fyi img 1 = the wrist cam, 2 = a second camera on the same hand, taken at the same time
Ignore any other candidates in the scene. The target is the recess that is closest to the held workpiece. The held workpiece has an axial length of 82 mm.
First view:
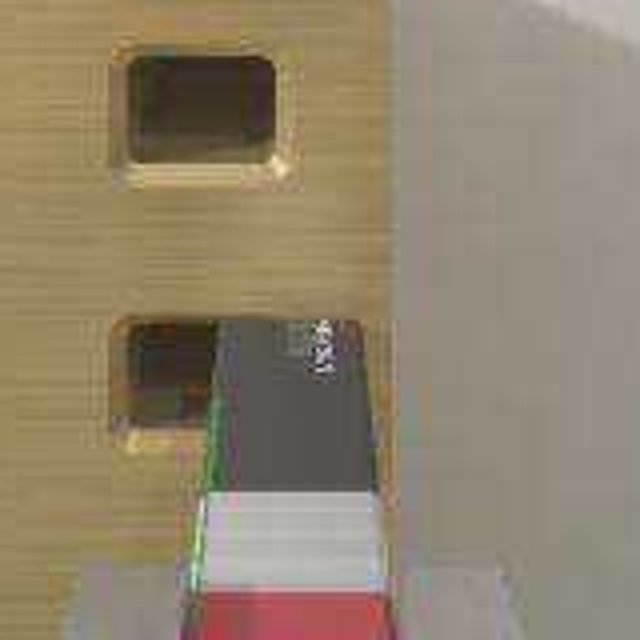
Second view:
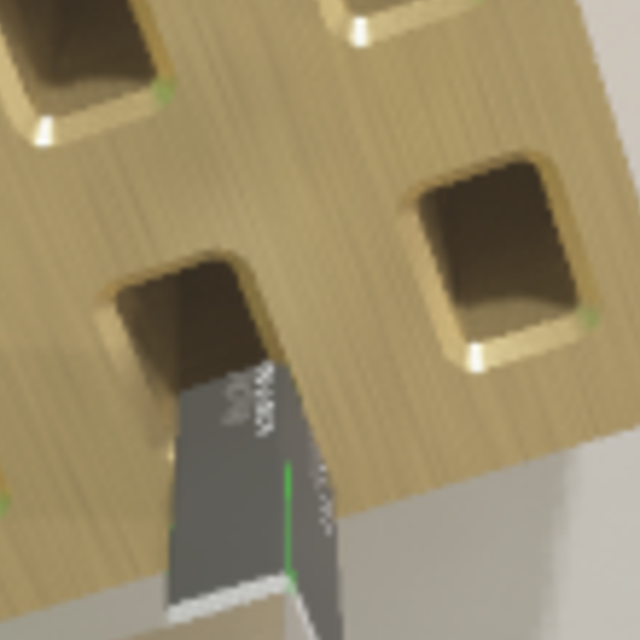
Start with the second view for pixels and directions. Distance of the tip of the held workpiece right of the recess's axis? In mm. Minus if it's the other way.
5.6
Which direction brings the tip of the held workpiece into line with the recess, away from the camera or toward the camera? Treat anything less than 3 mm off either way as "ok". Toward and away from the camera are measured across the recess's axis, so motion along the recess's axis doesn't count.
toward
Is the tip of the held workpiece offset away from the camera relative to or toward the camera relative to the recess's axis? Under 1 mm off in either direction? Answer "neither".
away
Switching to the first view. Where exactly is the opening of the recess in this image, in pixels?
[200, 383]
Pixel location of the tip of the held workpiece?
[290, 368]
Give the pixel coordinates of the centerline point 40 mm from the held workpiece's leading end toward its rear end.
[290, 577]
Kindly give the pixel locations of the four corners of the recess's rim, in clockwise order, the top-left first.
[124, 329], [276, 329], [276, 437], [124, 437]
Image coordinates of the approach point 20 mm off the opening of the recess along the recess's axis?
[188, 476]
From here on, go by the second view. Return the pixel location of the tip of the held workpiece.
[256, 444]
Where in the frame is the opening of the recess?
[198, 357]
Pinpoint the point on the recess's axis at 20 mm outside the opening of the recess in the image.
[193, 463]
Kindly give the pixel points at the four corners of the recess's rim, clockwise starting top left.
[107, 300], [228, 261], [287, 413], [170, 449]
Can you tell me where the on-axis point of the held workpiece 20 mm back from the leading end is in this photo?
[257, 557]
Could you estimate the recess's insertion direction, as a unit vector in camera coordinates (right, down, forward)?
[-0.02, -0.41, 0.91]
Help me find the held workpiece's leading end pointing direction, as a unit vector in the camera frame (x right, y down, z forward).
[-0.02, -0.41, 0.91]
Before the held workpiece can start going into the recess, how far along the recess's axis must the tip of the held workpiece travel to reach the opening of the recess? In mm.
1.2 mm
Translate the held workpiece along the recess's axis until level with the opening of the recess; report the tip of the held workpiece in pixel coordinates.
[256, 438]
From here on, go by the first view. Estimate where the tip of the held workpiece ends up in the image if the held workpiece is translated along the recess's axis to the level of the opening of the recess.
[290, 363]
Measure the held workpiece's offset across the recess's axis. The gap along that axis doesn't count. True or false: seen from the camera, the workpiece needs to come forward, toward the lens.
False
